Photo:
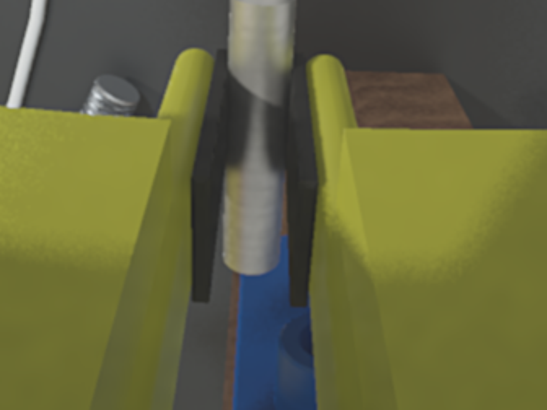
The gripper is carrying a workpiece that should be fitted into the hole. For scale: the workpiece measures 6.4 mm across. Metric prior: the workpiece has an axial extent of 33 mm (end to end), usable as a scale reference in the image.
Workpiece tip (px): (251, 261)
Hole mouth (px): (327, 339)
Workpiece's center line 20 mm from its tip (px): (258, 106)
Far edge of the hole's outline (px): (327, 321)
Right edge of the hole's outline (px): (355, 341)
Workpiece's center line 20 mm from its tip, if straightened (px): (258, 106)
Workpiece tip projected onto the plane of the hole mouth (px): (248, 328)
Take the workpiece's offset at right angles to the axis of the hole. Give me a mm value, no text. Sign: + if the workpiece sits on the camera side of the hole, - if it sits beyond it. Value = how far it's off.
-1.0
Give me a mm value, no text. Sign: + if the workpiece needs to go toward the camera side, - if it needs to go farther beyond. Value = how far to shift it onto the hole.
1.0
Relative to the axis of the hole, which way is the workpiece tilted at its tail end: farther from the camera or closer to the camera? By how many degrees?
0°
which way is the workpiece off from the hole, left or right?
left
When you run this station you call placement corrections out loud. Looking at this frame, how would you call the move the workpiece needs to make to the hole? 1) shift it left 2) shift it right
2
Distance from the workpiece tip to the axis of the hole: 0.97 cm
